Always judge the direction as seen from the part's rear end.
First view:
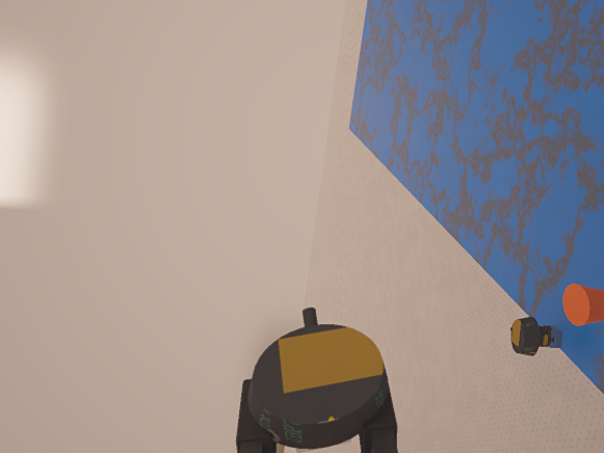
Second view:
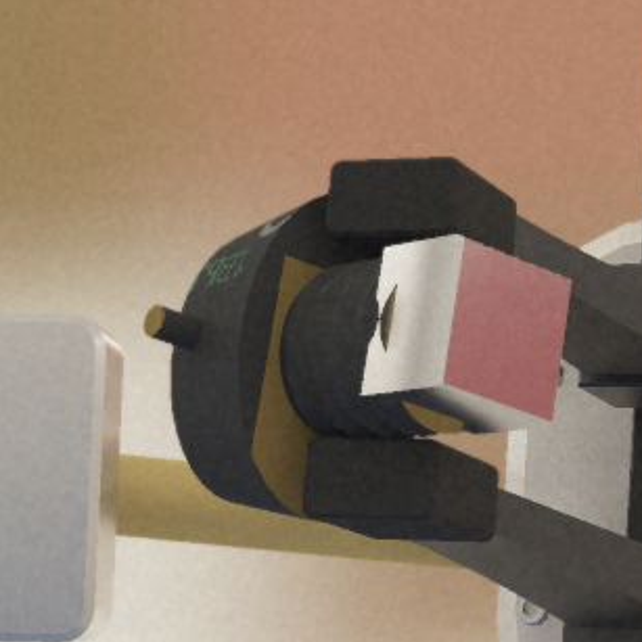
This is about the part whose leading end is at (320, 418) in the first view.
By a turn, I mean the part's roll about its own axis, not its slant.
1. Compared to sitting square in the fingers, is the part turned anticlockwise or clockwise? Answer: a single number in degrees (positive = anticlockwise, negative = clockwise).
6
